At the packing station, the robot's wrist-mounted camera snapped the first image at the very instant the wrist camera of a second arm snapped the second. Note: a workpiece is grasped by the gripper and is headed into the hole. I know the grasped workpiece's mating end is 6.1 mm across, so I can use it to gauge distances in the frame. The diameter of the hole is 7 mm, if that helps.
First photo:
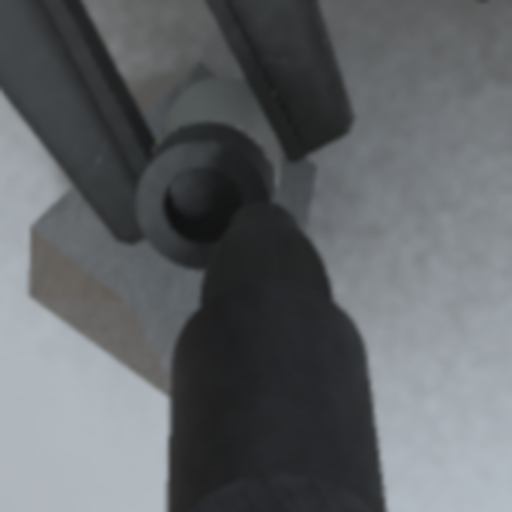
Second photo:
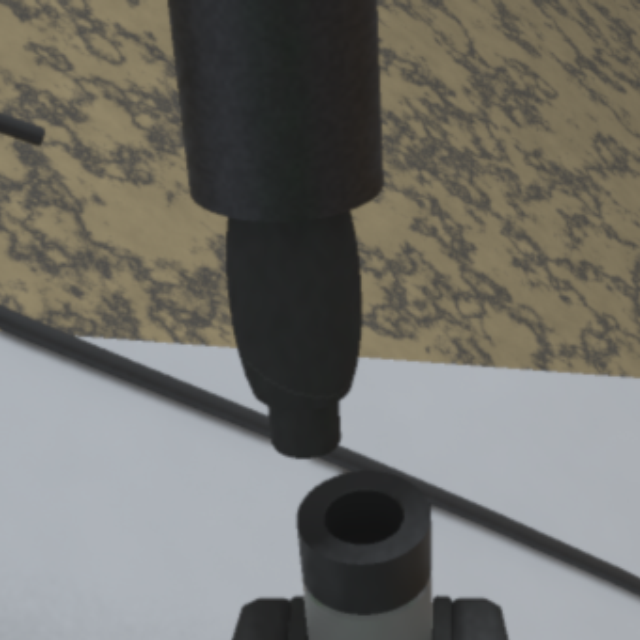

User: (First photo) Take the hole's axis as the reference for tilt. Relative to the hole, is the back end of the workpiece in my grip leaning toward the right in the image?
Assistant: Yes
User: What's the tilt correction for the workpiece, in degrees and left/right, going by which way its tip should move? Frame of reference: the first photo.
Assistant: 7° right
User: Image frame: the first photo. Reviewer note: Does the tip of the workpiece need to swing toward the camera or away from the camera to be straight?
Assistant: The tip needs to swing 7° away from the camera.
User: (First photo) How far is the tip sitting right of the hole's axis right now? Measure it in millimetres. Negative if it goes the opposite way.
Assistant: 5.5
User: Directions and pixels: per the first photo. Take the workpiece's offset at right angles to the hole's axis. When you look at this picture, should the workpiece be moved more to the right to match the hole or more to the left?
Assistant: left
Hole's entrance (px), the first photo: [203, 207]
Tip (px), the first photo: [263, 232]
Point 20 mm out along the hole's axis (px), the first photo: [179, 282]
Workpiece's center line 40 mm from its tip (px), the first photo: [275, 490]
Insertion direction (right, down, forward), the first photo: [0.02, -0.38, 0.92]
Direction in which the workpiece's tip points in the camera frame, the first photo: [-0.06, -0.51, 0.86]
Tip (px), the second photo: [306, 441]
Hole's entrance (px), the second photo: [363, 515]
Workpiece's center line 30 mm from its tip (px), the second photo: [280, 97]
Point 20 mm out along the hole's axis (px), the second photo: [353, 331]
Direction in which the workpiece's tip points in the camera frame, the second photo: [0.01, 0.84, 0.54]
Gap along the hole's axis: 6.1 mm
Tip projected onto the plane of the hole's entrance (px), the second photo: [311, 493]
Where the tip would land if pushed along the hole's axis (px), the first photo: [268, 210]
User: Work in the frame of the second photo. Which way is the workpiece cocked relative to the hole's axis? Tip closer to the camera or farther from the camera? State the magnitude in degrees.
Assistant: Closer, 10 deg
